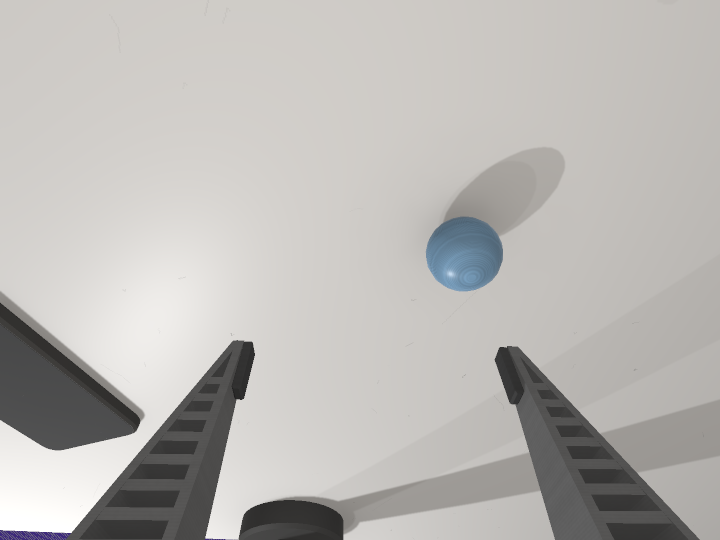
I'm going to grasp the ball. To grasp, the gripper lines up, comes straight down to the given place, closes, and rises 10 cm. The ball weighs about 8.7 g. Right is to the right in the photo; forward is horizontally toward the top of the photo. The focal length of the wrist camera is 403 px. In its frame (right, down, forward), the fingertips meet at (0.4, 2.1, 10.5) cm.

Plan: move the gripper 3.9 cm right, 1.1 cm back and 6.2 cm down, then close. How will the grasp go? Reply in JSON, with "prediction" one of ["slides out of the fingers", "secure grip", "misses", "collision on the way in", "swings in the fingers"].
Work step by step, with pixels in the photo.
Open fingertips: (387, 246) and (543, 251)
Their height above the table: 1.7 cm
Way in: clear.
The fingers overlap it by 1.4 cm from their tips.
Width at the pads: 2.9 cm
Once gripped, the pads press on it about 10° from head-on.
Weight: about 8.7 g
Center of mass: (463, 254), 0.4 cm horizontally from the middle of where it's gripped
The pads can hold that.
Answer: {"prediction": "secure grip"}

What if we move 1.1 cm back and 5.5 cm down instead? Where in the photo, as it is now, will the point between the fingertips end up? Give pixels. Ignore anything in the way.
(369, 260)

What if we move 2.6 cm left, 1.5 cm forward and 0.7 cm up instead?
(261, 331)
